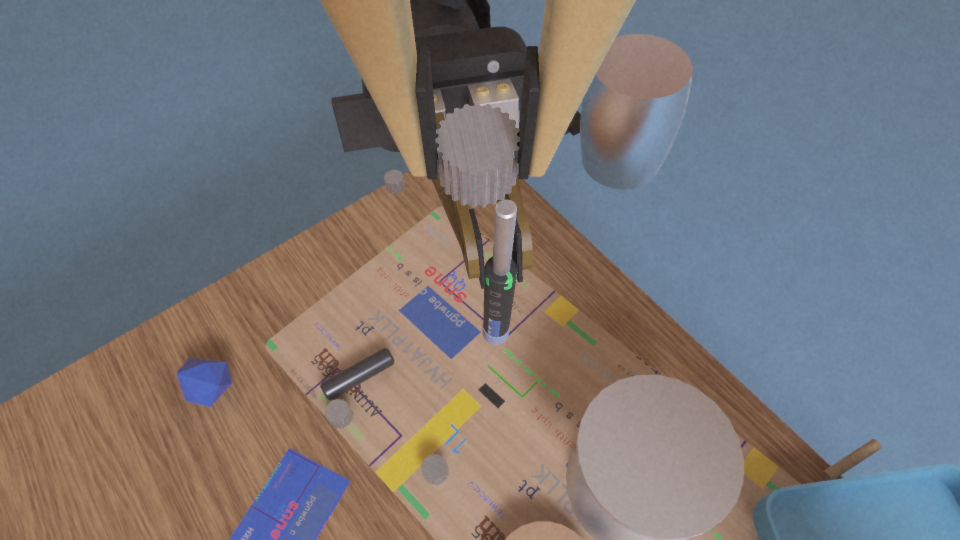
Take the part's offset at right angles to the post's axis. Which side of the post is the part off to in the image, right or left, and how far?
Left, 7 mm
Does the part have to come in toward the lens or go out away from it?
in
